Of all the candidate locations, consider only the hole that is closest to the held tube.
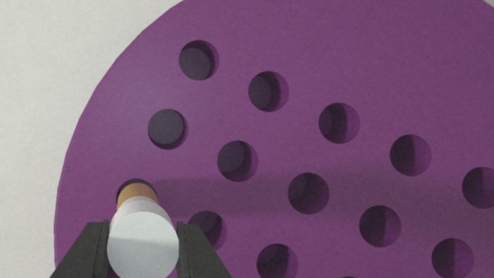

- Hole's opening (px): (136, 199)
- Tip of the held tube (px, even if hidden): (137, 202)
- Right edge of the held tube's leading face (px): (155, 202)
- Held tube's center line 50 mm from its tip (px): (142, 239)
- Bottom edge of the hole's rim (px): (136, 220)
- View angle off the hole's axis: 11 degrees
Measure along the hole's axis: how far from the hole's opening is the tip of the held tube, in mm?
Hard to tell when looking along the axis: about 0 to 18 mm. A side view would help.
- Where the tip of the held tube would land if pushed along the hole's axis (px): (137, 199)
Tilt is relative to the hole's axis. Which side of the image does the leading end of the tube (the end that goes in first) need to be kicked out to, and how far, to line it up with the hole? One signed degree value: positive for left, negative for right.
-2°
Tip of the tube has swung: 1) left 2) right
1
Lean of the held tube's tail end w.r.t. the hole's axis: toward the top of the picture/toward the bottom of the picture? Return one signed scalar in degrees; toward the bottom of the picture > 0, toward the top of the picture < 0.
-1
